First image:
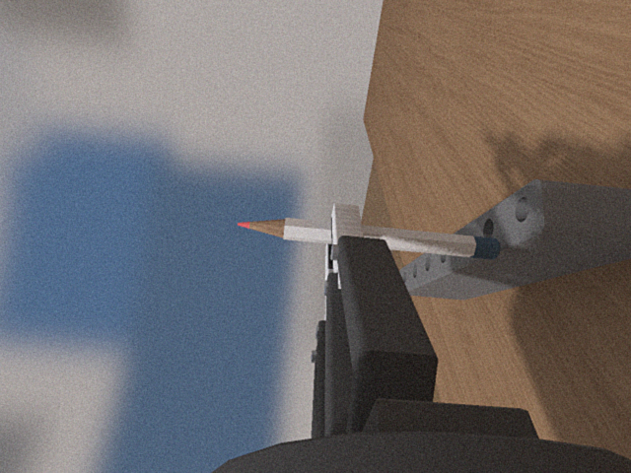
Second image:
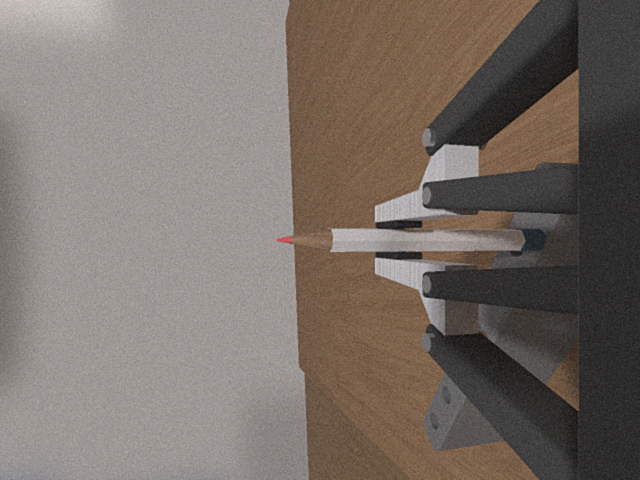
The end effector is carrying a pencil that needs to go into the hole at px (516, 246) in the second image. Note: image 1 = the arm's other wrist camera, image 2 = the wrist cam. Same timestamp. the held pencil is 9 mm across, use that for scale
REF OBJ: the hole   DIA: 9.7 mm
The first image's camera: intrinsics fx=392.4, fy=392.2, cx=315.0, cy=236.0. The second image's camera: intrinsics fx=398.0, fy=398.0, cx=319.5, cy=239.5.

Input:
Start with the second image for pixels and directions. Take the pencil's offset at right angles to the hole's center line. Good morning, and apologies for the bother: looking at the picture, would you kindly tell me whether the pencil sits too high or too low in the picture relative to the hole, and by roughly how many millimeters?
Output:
Too high, by 2.4 mm
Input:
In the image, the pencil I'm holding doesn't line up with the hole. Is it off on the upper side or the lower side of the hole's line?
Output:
upper
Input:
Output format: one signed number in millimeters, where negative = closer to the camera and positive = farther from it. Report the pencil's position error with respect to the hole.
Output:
-16.9
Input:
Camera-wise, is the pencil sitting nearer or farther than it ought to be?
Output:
nearer
